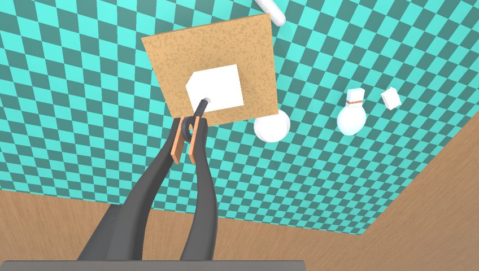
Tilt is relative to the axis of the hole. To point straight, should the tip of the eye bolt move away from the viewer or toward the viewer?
away

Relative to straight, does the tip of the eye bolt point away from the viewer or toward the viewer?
toward

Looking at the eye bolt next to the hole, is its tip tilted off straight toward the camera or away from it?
Its tip is tilted off toward the camera.

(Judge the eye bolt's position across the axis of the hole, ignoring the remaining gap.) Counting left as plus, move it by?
-1.7 mm

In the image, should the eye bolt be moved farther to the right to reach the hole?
Yes

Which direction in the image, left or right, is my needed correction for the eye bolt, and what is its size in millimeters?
Right, 1.7 mm

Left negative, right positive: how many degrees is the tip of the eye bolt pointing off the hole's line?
7.9°

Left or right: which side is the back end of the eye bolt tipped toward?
Left

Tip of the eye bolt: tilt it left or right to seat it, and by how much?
Left by 7.9°
